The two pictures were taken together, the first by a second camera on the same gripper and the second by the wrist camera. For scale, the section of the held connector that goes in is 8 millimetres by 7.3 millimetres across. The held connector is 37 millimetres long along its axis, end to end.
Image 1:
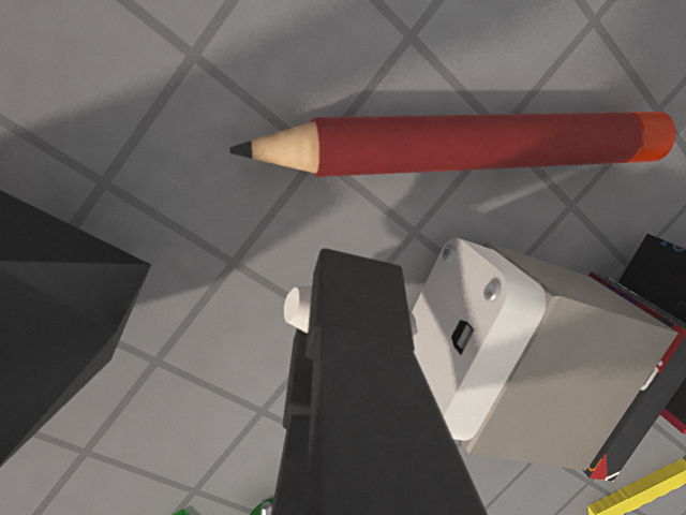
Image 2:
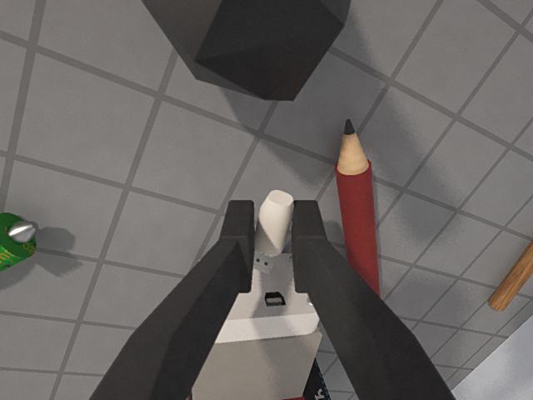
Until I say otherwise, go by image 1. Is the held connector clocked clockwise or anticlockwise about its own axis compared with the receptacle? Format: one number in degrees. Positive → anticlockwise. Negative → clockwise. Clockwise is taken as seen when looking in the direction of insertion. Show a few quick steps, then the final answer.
Across its tip, its midline runs from (406, 315) to (410, 338)
Matched to the receptacle, that would run from (402, 320) to (413, 333)
So it's rolled about 32° clockwise
=> -32

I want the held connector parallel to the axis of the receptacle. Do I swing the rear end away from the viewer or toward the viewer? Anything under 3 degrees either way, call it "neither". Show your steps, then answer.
If it were straight, the held connector would be seen about 60° from end-on
It's seen about 54° from end-on
Its rear end leans 60 - 54 = 6° toward the viewer, so its tip points away from the viewer
=> Away

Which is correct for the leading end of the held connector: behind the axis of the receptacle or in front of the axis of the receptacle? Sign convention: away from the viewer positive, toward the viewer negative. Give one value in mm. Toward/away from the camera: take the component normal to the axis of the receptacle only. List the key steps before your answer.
Image 1: tip at (408, 326), receptacle at (461, 335)
Image 2: tip at (262, 265), receptacle at (274, 298)
Let g be the gap along the axis, d the offset away from image 1's camera, and s the offset downward in image 1
s ≈ 1.2 mm
In image 1 it looks 15.0 mm out along the axis: 0.81 g + 0.58 d = 15.0
In image 2 it looks -7.8 mm across the axis (right is positive): -0.73 d - 0.68 s = -7.8
Solving: g = 11.7 mm, d = 9.6 mm
=> +9.6

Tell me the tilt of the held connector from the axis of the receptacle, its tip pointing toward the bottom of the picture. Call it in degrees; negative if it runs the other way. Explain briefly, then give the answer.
Tip at (408, 326)
30 mm back along its center line: (314, 309)
If it were straight, that would be at (311, 303)
The difference has a component of 4.7 px toward the bottom of the picture
At about 3.86 px/mm, that's 4.7 / 3.86 = 1.2 mm
Its rear end leans asin(1.2 / 30) = 2° that way, so its tip points toward the top of the picture
=> -2
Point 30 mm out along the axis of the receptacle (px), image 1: (365, 311)
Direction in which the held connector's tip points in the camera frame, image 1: [0.85, 0.21, 0.48]
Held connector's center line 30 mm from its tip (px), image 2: (276, 211)
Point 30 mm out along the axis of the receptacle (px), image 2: (286, 243)
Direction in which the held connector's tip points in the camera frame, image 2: [-0.19, 0.76, 0.62]
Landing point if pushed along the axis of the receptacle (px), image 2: (258, 285)
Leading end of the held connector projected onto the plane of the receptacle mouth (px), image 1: (441, 335)

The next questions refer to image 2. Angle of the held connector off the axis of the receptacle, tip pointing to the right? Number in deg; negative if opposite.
-3

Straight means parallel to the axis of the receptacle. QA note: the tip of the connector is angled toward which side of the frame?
Left
